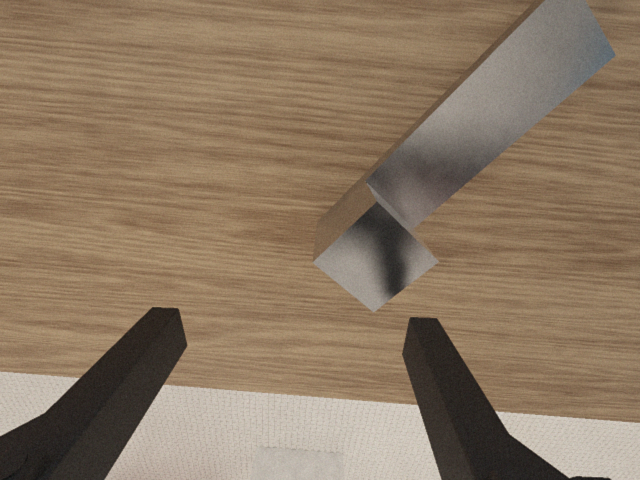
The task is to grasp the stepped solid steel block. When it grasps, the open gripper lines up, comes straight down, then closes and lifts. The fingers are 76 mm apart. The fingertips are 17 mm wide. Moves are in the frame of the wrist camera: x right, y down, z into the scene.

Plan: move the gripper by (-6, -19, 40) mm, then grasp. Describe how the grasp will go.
A finger hits the stepped solid steel block on the way in.

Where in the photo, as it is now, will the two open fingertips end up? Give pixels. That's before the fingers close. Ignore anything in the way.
(212, 261) and (366, 267)

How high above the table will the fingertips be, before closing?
15 mm
